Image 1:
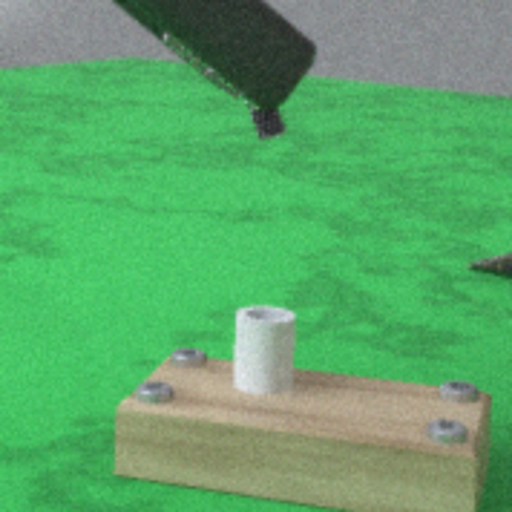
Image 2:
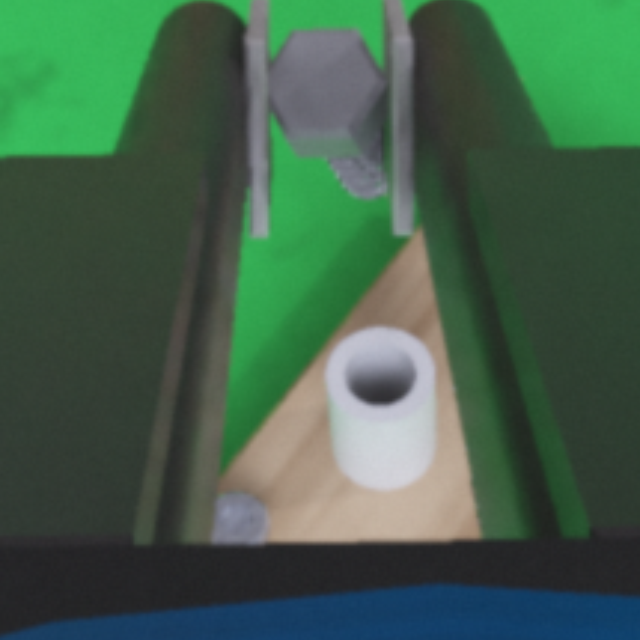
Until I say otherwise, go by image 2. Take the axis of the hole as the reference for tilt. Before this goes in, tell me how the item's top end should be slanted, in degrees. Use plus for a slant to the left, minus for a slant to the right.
-9.1°
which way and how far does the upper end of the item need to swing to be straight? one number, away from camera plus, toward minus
+18.7°
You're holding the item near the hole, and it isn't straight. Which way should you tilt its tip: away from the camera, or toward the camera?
toward
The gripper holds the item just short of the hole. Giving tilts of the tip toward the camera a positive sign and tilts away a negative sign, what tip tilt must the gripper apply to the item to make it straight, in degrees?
+18.7°
